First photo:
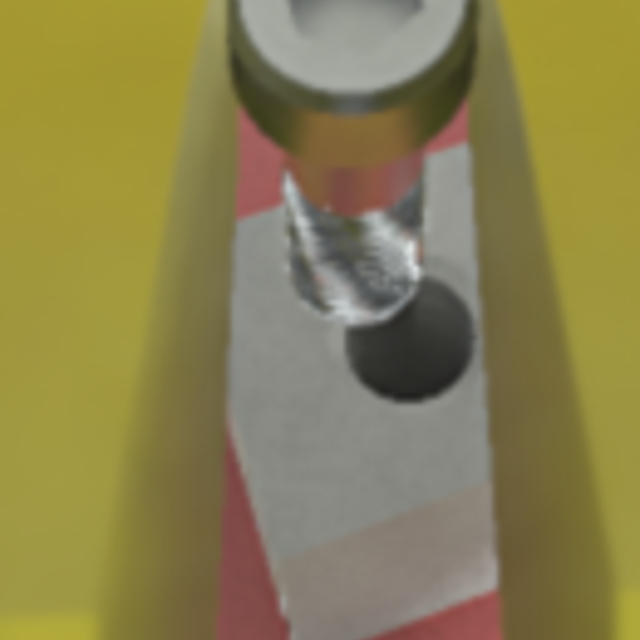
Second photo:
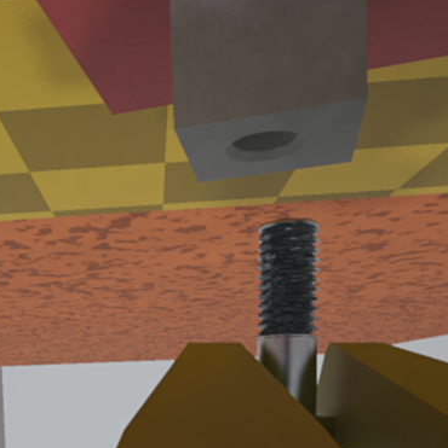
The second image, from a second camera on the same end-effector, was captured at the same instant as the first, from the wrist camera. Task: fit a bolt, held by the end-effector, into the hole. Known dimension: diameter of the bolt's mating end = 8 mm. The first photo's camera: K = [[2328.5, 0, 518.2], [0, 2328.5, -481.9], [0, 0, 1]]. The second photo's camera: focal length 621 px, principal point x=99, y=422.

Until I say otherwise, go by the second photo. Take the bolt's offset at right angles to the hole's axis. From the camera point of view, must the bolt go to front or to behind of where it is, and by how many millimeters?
To front, 1 mm
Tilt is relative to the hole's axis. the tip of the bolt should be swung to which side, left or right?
left
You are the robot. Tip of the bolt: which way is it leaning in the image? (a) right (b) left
a
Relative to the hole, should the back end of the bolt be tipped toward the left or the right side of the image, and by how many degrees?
Toward the right side, 2 degrees
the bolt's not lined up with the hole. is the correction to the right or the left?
to the left
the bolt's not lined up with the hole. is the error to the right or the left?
to the right
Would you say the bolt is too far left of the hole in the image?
No
